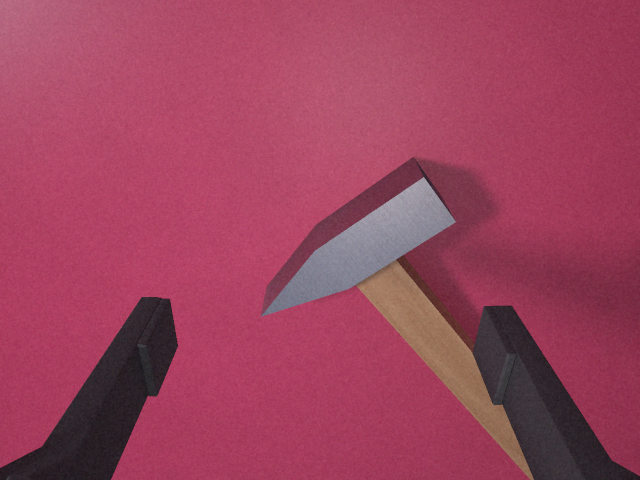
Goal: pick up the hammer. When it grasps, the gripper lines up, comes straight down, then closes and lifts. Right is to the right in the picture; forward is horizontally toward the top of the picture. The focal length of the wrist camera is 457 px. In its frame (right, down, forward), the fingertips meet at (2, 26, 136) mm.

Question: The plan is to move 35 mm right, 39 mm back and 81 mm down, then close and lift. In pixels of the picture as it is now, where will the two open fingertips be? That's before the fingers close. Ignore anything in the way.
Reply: (305, 280) and (487, 284)

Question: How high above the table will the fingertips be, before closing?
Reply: 17 mm

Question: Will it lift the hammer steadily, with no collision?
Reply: No.

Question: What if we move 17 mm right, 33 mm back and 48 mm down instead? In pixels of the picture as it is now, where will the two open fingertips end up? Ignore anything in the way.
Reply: (260, 311) and (473, 316)

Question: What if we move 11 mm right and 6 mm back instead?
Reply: (214, 337) and (511, 344)
